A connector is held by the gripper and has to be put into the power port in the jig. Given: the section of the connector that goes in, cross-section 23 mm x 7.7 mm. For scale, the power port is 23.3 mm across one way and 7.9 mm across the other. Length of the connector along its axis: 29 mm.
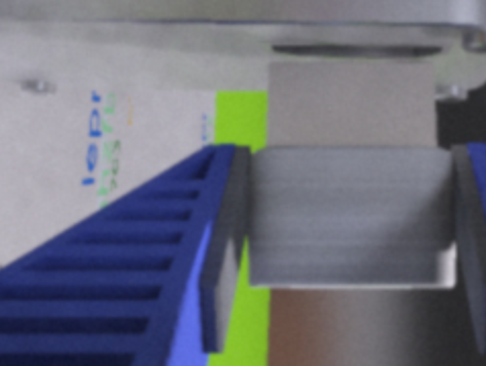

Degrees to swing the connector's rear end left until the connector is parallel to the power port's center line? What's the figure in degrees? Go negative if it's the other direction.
1
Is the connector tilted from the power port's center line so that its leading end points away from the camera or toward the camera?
Away
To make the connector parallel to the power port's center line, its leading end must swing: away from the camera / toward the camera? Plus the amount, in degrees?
Toward, 4°
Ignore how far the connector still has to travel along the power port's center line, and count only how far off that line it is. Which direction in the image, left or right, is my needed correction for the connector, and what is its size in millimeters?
Right, 1 mm
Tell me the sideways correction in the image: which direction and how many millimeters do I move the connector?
Right, 1 mm
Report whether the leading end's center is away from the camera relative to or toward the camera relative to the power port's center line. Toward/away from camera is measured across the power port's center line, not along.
Away
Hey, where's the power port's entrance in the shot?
(356, 51)
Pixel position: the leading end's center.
(351, 68)
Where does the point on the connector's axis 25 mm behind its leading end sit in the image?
(351, 252)
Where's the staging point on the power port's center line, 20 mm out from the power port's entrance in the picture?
(354, 200)
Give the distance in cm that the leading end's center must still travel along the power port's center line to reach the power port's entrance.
0.2 cm
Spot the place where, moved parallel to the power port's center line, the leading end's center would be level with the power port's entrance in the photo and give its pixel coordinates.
(351, 58)
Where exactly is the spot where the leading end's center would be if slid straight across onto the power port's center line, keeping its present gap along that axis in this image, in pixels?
(356, 62)
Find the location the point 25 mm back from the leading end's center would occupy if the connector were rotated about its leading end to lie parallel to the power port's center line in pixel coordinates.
(348, 252)
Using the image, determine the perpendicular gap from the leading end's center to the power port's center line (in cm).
0.5 cm
